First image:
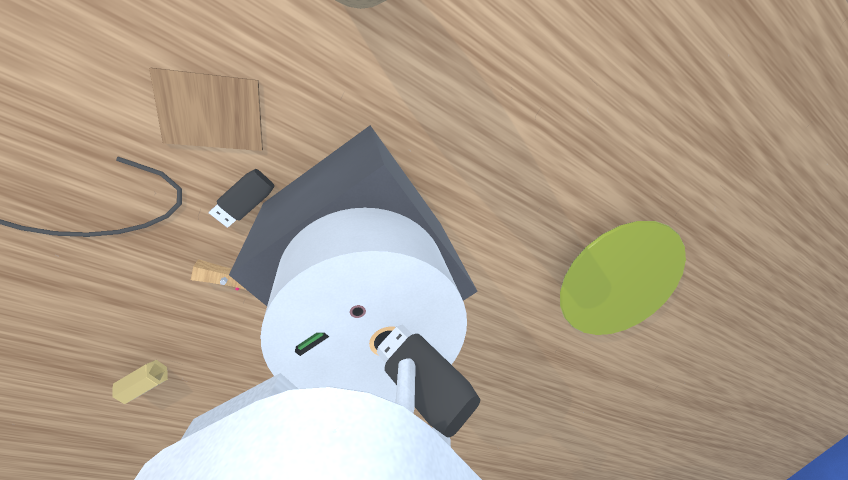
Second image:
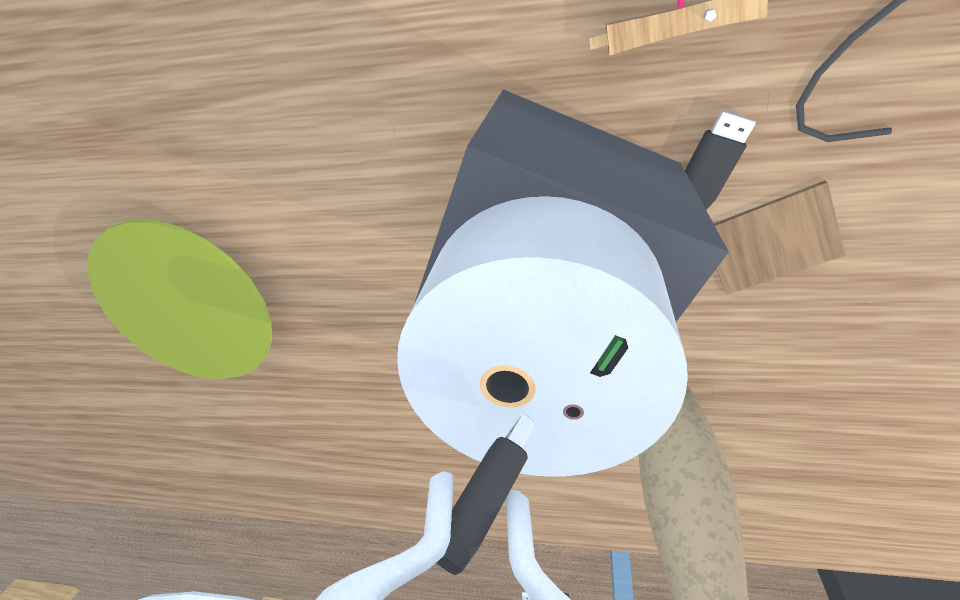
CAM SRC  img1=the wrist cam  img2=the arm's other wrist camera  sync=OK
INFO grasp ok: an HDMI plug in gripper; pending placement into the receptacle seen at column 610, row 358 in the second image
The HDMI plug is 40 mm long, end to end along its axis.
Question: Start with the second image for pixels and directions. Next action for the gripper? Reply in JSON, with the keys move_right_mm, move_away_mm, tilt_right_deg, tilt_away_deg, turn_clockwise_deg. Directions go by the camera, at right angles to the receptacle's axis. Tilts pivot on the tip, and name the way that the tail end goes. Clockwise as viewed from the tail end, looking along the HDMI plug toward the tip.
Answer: {"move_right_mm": 22.8, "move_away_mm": -19.7, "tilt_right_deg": 23, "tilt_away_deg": -14, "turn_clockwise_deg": 0}
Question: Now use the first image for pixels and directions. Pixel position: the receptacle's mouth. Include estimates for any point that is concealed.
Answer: (310, 343)
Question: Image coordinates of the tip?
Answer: (389, 338)
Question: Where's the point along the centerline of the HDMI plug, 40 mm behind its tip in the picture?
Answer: (461, 415)
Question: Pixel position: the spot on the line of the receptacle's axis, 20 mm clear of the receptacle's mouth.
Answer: (306, 384)
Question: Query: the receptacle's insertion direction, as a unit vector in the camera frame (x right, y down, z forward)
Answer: [-0.19, -0.46, 0.87]
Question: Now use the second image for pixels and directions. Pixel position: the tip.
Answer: (523, 425)
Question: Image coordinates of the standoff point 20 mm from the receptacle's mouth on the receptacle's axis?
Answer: (615, 413)
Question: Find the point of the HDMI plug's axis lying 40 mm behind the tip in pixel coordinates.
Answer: (445, 561)
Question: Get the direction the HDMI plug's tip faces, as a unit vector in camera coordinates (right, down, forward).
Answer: [0.51, -0.66, 0.55]
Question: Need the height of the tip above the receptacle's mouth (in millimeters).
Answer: 7.6 mm
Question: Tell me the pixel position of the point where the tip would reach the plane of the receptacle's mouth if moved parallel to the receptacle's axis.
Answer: (525, 406)
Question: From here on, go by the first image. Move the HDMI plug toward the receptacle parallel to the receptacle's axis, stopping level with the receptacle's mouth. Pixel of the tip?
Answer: (387, 325)
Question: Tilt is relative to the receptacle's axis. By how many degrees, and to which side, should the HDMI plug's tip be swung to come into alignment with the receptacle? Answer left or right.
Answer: 26.3 degrees, right
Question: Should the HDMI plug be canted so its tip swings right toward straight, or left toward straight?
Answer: Right
